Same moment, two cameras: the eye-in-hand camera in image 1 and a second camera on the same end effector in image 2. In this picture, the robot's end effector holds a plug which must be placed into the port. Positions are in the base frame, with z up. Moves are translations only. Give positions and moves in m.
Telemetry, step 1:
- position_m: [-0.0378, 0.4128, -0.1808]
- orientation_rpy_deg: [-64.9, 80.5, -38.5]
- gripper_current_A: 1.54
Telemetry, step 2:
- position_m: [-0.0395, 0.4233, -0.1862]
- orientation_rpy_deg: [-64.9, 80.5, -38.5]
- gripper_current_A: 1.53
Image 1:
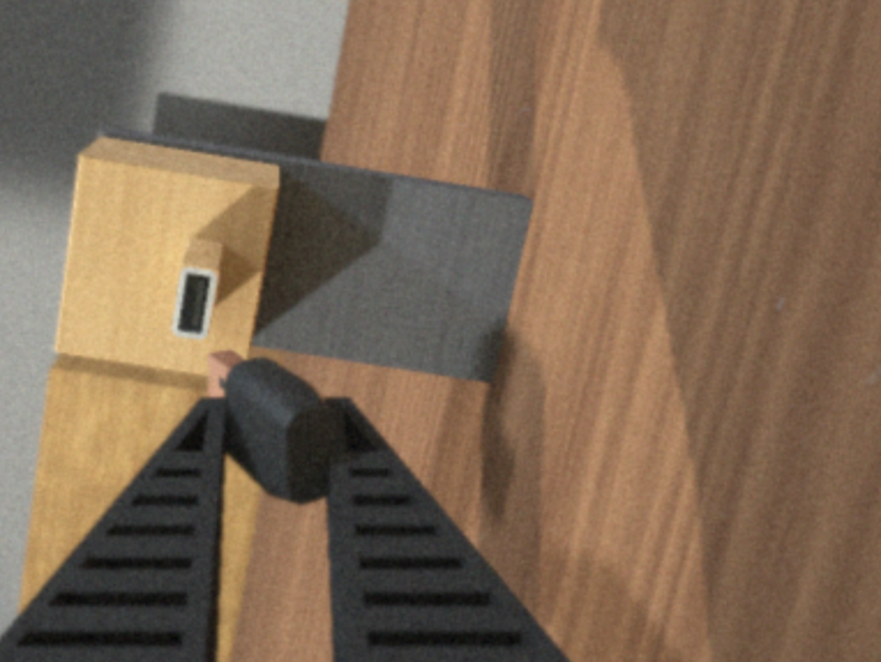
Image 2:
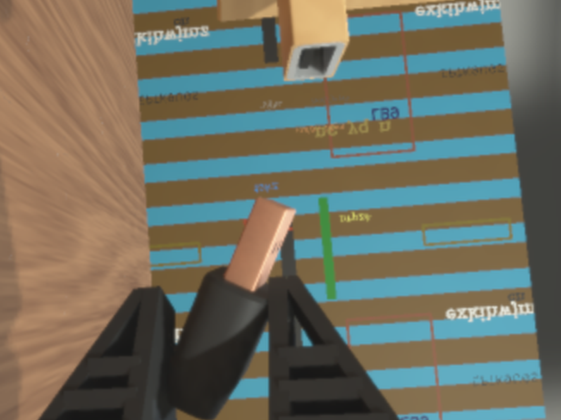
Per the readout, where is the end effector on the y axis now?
0.4233
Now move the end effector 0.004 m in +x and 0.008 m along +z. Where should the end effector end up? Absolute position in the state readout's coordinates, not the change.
[-0.0355, 0.4233, -0.1782]
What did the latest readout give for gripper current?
1.53 A
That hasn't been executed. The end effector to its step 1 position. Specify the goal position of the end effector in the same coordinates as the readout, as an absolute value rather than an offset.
[-0.0378, 0.4128, -0.1808]
